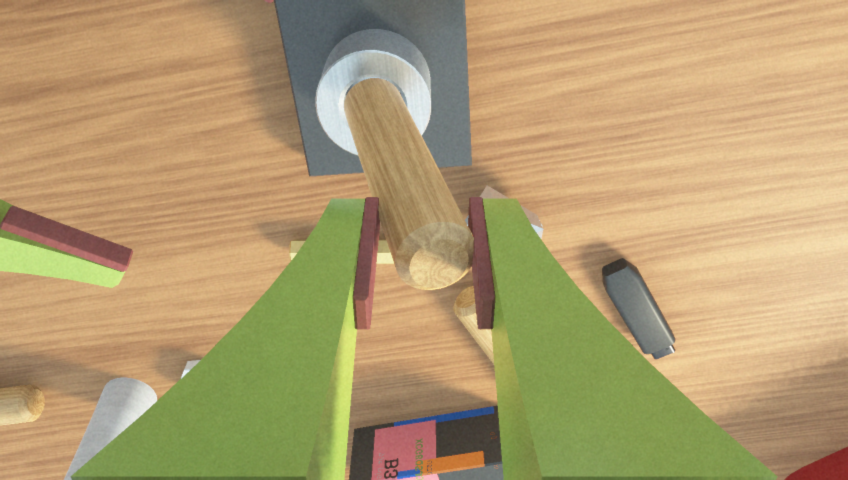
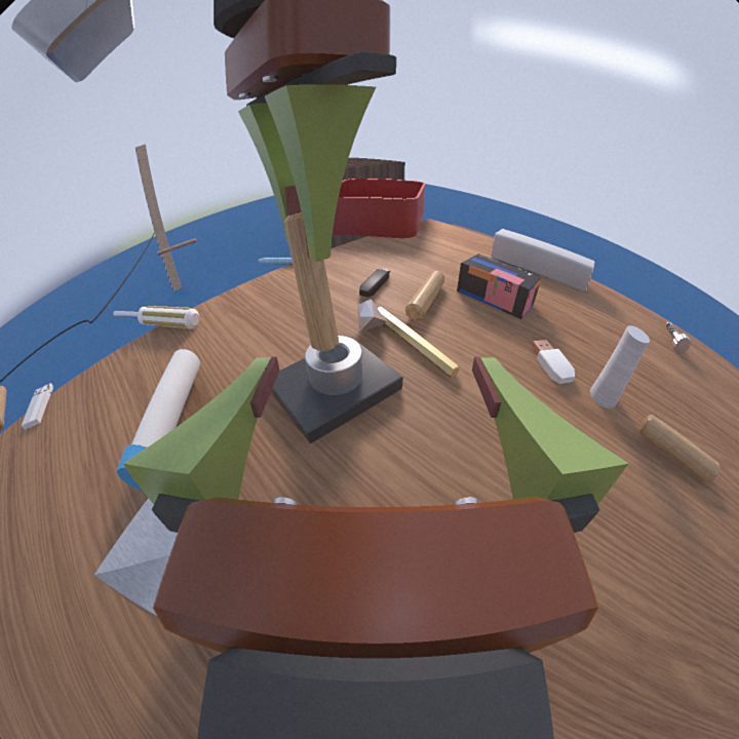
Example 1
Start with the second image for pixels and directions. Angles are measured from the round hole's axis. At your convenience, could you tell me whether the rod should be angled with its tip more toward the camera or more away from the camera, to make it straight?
Away
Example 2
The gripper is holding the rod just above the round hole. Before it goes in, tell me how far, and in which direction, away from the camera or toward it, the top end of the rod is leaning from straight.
13 degrees, away from the camera
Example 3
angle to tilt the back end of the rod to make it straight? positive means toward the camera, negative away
+13°
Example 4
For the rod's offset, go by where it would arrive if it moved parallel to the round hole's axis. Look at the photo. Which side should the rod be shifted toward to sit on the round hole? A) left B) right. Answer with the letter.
B
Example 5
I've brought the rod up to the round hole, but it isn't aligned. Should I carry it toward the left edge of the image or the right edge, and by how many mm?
The right edge, 3.2 mm
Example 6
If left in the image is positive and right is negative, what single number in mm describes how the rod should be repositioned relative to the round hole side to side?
-3.2 mm
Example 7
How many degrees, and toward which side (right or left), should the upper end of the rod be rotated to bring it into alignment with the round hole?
5° to the right
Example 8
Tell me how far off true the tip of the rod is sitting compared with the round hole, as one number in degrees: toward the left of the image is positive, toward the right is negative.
-5°
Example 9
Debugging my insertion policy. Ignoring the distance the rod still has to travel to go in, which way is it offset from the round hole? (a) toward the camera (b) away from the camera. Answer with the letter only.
a
